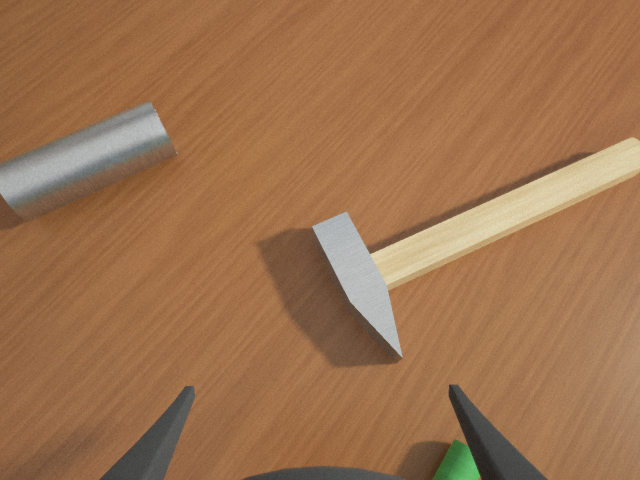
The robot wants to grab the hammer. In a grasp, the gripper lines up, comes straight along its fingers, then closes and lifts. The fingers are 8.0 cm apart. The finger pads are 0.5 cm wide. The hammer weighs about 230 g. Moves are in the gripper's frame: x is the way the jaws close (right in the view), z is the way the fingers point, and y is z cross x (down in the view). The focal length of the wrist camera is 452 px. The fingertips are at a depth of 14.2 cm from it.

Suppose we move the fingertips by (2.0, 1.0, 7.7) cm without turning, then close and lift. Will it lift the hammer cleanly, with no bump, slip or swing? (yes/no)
no
